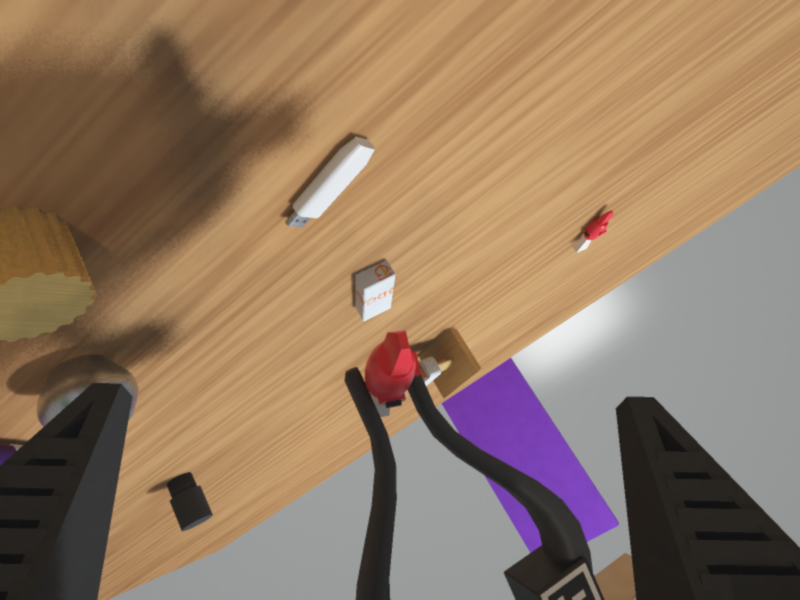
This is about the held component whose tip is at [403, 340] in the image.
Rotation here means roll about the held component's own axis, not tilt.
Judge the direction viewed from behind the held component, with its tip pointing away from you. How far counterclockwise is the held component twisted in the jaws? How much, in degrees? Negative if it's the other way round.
+18
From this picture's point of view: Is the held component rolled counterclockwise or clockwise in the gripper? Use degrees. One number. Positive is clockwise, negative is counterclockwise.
+18
